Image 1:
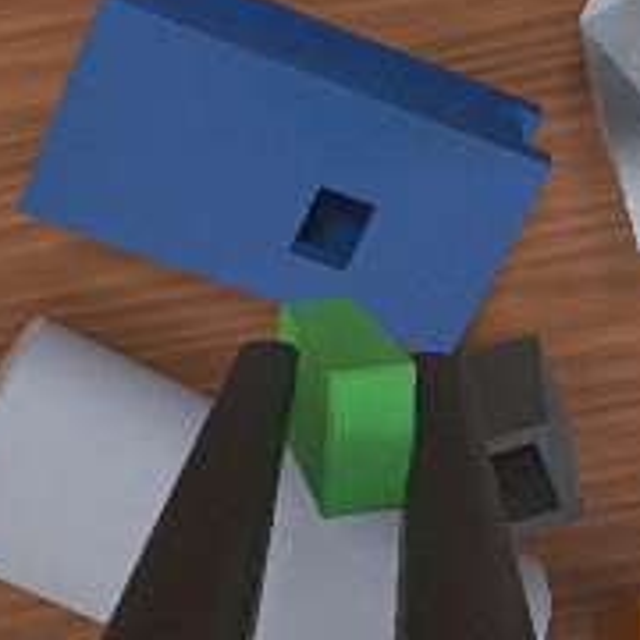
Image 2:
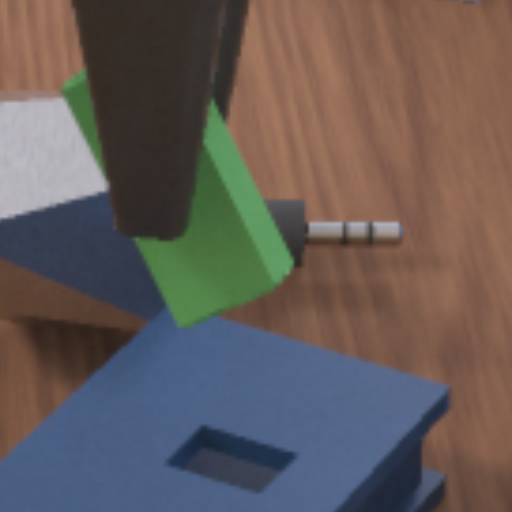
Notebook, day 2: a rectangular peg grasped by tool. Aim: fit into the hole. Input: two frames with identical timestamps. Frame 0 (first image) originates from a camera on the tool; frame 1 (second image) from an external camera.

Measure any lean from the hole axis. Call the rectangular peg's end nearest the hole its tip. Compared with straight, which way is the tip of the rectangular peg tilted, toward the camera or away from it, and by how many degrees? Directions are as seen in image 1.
Away from the camera, 32°
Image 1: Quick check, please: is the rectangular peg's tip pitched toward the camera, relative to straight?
No
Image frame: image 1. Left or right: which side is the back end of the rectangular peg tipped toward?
Right
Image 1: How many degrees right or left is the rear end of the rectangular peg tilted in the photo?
13° right.
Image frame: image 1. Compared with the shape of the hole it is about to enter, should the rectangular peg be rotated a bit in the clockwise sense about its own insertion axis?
Yes
